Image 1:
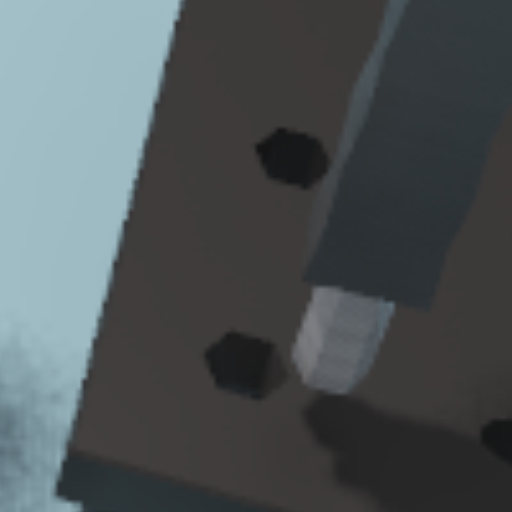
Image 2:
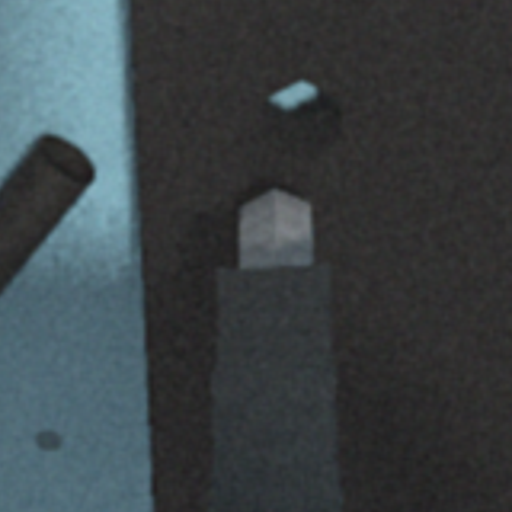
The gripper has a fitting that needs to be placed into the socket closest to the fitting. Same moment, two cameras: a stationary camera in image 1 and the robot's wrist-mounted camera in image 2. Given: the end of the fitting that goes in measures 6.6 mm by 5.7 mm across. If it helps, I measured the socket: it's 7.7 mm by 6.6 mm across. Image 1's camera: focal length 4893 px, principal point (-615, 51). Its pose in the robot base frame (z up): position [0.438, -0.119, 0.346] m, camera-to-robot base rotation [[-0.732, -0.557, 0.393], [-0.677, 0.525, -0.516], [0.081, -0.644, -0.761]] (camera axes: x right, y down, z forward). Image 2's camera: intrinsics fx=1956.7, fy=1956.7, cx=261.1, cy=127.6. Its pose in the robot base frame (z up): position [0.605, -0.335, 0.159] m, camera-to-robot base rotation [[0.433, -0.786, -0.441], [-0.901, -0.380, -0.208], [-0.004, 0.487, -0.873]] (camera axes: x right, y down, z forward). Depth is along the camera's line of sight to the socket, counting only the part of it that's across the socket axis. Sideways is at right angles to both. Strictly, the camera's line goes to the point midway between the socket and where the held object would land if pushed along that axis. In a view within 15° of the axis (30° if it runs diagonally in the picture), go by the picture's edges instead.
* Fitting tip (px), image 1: (329, 365)
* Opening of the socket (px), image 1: (246, 365)
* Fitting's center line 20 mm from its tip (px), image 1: (385, 219)
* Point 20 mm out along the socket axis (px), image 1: (297, 221)
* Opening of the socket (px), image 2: (302, 121)
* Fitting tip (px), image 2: (276, 221)
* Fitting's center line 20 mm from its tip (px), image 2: (277, 363)
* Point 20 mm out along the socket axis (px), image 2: (305, 250)
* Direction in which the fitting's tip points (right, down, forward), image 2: [0.00, -0.49, 0.87]
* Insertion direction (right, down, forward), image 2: [0.00, -0.49, 0.87]
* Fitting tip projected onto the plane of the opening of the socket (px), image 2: (276, 186)
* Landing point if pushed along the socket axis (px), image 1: (313, 405)
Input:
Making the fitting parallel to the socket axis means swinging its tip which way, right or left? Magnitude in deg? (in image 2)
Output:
0.0°
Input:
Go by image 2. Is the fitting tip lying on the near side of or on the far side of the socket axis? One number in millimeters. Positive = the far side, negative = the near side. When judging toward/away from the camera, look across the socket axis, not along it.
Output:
+6
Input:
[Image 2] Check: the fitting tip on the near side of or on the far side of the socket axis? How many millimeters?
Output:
6 mm to the far side
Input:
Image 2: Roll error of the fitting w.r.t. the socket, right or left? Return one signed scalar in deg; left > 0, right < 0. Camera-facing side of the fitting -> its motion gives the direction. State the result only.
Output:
+3.1
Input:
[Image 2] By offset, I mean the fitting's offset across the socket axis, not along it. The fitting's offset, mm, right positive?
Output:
-2 mm
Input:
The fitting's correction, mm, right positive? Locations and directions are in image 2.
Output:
2 mm
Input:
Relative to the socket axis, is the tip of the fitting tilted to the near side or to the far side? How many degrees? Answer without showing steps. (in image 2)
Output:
0.0°
